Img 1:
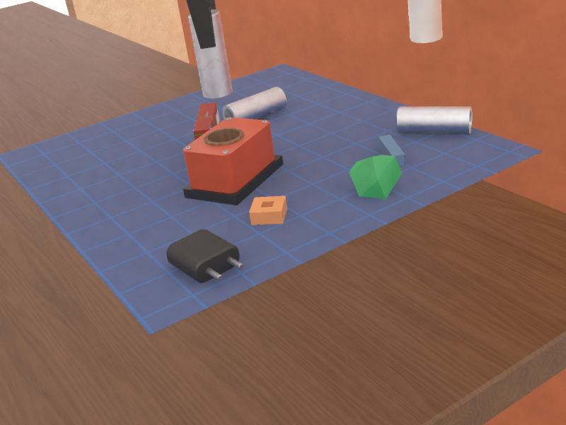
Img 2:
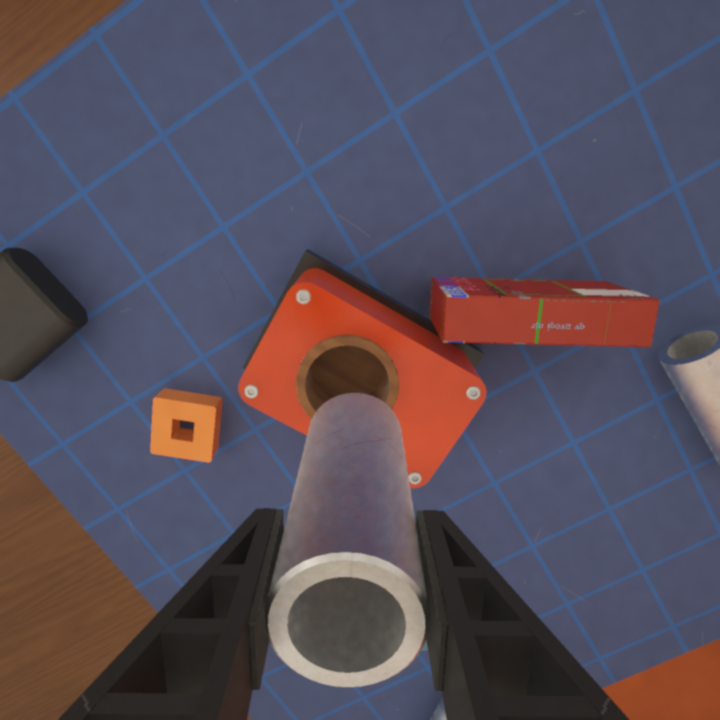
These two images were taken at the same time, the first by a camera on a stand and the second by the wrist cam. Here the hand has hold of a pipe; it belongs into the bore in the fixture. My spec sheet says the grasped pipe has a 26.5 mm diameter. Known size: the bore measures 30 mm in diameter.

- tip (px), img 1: [217, 92]
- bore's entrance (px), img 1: [223, 135]
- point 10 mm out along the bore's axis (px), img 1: [221, 125]
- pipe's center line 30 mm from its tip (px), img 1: [211, 59]
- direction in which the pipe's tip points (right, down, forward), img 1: [0.13, 0.87, 0.47]
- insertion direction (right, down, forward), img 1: [0.13, 0.87, 0.47]
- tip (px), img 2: [355, 436]
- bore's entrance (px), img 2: [347, 386]
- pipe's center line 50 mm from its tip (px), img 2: [350, 547]
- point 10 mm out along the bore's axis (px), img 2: [346, 396]
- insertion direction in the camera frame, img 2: [0.01, -0.30, 0.95]
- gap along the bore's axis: 39.1 mm
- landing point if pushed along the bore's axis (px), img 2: [357, 389]
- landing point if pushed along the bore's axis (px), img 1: [225, 133]
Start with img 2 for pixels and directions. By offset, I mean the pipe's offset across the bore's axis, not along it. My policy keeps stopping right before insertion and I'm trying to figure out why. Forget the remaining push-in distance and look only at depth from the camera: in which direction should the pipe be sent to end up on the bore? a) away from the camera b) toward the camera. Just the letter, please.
b
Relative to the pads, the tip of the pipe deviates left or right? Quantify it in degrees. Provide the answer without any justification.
right, 1°
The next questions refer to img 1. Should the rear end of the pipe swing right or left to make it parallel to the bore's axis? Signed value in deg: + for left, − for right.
0
